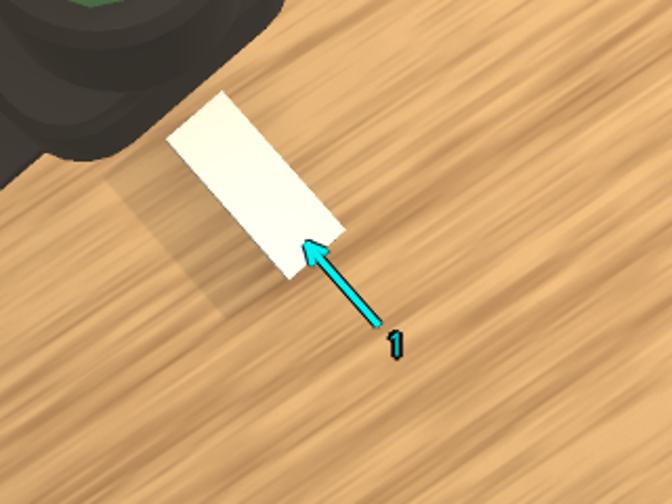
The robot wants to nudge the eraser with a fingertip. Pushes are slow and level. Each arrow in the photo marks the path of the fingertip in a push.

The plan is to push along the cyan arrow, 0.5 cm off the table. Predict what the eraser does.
It slides along with almost no turn.
